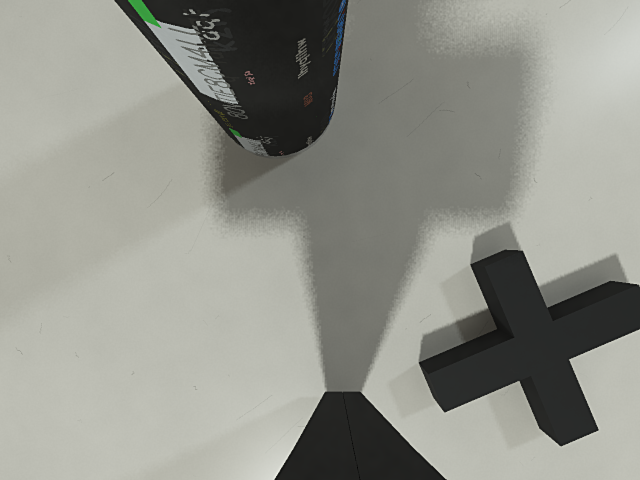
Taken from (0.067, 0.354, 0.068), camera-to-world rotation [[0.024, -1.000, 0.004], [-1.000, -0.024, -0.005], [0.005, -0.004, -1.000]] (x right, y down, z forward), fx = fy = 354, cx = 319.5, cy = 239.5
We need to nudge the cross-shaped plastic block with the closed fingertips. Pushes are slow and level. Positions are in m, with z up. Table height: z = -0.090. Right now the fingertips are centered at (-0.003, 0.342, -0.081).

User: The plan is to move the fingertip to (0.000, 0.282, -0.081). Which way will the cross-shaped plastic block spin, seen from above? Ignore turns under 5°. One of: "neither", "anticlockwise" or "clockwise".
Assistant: anticlockwise
